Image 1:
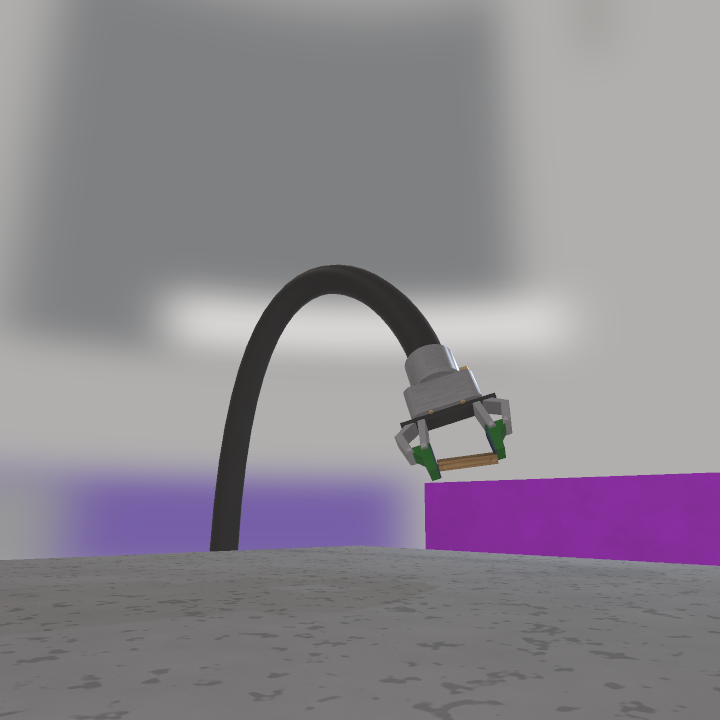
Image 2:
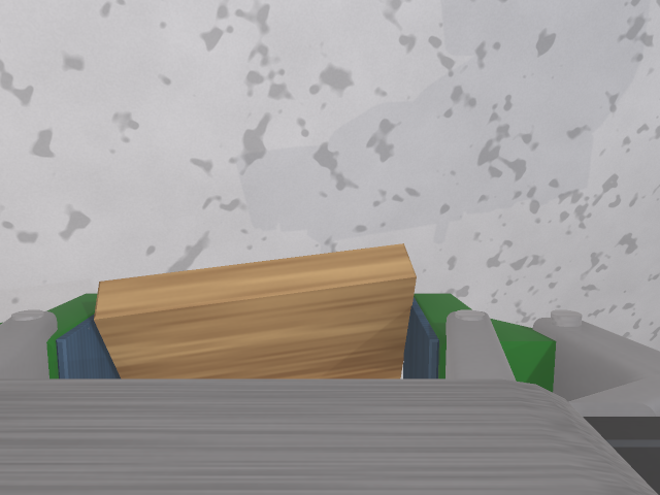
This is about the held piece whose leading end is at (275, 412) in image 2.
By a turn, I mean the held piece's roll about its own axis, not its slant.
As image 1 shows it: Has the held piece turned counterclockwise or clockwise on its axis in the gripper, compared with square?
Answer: clockwise
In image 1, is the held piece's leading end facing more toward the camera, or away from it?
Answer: toward
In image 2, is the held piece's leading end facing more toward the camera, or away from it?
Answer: away
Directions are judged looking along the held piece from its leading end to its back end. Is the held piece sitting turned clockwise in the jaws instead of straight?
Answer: yes
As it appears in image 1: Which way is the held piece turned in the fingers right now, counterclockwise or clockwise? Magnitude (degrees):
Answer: clockwise, 10°
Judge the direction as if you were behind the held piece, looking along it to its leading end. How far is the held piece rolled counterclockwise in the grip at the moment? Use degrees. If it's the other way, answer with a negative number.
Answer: 10
